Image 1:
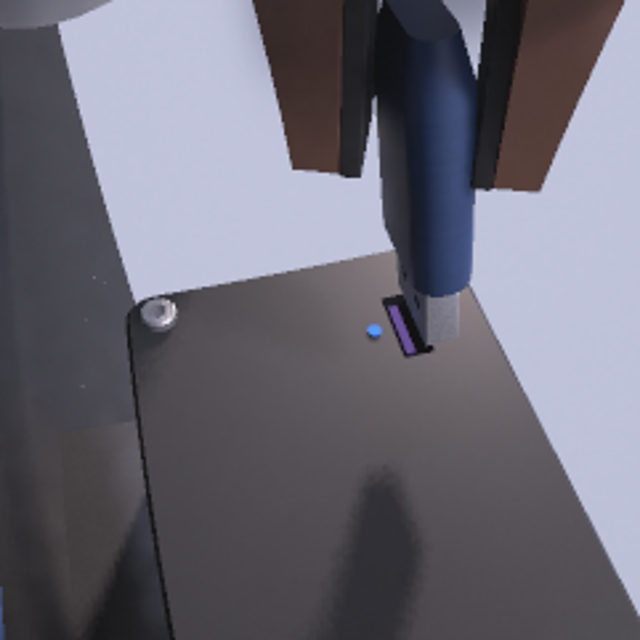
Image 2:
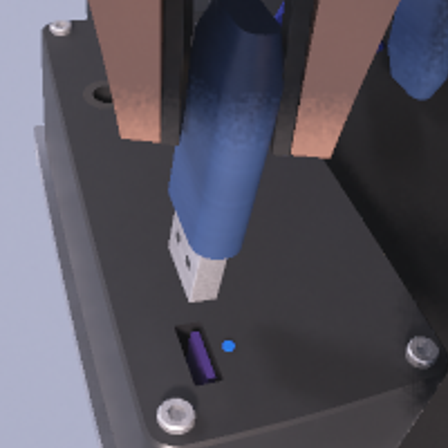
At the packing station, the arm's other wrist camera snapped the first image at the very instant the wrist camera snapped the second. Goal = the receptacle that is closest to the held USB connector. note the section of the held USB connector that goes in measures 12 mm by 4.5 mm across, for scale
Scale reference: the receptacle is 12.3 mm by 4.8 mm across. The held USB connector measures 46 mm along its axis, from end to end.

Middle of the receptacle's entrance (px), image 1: (407, 324)
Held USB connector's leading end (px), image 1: (427, 310)
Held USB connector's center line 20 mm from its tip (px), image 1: (425, 203)
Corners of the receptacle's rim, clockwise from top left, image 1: (380, 298), (409, 292), (435, 351), (404, 358)
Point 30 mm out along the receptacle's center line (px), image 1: (414, 173)
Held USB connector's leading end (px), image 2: (191, 272)
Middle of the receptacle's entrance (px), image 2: (198, 352)
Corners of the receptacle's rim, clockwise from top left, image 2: (173, 326), (201, 321), (223, 380), (194, 386)
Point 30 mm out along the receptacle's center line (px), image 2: (220, 226)
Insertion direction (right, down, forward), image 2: [-0.08, 0.83, 0.55]
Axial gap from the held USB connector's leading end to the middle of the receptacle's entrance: 11.8 mm
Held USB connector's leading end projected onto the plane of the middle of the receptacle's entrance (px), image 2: (185, 317)
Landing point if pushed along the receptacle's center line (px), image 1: (423, 362)

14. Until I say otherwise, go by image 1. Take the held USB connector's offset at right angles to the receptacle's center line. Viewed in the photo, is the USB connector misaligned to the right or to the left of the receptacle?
Right

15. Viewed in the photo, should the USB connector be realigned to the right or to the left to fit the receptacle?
Left

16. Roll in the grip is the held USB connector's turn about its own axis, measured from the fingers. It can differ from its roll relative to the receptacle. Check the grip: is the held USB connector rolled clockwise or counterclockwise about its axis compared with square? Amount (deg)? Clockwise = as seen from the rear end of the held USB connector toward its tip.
23° counterclockwise

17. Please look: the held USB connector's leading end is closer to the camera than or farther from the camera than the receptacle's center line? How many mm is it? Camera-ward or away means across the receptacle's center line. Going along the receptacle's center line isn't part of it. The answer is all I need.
7.1 mm closer

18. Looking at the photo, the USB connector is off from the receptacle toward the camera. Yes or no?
Yes

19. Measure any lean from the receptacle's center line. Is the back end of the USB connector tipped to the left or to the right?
left

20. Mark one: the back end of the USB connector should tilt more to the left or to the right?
right

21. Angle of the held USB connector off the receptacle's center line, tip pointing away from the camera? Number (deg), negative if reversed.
1
